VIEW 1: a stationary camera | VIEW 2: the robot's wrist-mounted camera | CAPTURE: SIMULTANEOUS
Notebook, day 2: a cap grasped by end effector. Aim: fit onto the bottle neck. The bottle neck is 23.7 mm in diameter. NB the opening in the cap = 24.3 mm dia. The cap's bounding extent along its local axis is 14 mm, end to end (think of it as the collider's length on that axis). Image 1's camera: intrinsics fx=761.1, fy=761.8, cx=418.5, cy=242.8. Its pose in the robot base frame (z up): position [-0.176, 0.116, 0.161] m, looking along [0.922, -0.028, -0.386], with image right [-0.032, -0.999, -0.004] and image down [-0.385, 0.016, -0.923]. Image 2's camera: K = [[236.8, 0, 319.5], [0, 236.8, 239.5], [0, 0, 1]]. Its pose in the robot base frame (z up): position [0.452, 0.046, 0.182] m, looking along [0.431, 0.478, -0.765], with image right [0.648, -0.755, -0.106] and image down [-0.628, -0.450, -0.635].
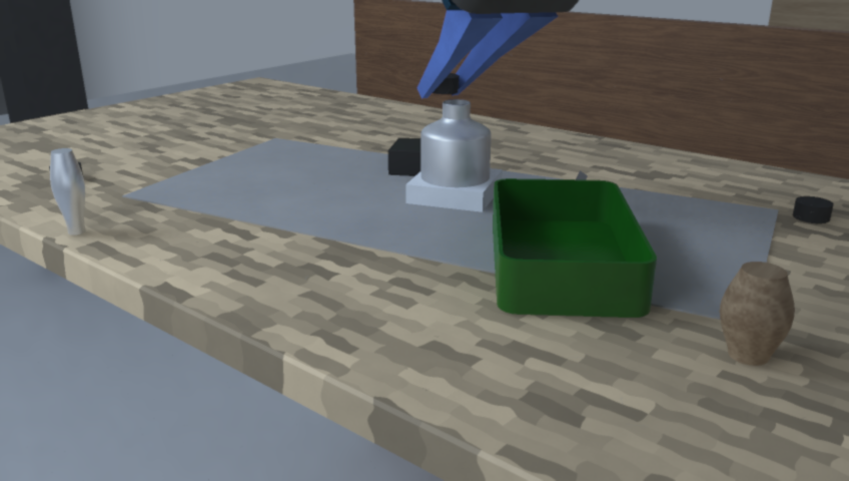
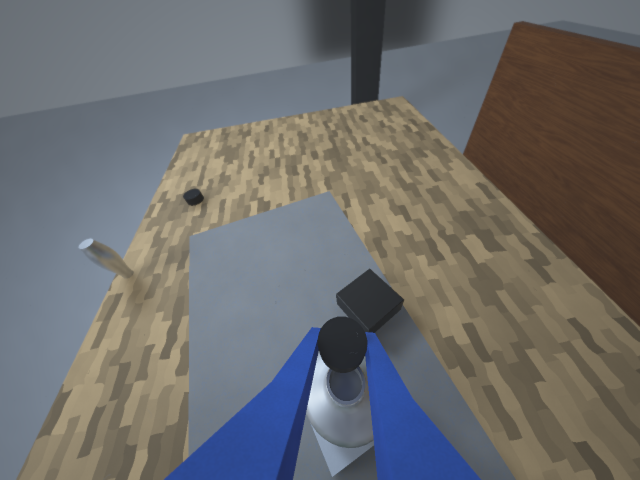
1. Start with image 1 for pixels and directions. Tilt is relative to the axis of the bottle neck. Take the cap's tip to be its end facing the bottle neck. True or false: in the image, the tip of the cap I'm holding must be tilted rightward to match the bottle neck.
True
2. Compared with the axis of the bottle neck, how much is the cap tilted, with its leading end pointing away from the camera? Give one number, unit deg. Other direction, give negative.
0
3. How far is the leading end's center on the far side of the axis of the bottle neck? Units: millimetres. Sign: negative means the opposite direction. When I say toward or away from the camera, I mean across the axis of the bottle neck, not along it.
12
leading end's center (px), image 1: (441, 91)
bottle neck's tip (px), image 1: (456, 102)
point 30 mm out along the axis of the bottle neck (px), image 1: (457, 66)
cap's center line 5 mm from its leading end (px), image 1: (442, 85)
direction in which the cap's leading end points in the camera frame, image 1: [-0.06, 0.92, 0.39]
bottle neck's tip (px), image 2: (345, 381)
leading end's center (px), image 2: (341, 347)
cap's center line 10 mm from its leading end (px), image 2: (342, 342)
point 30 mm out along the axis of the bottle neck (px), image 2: (344, 370)
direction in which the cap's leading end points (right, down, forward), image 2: [0.06, 0.60, 0.80]
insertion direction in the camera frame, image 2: [0.11, 0.63, 0.77]
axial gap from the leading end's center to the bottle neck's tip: 7 mm
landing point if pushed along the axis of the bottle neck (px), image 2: (342, 350)
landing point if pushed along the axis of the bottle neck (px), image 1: (441, 99)
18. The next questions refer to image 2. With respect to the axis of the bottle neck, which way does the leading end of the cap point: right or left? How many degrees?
3° left
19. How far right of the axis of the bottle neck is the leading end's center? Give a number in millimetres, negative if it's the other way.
-1
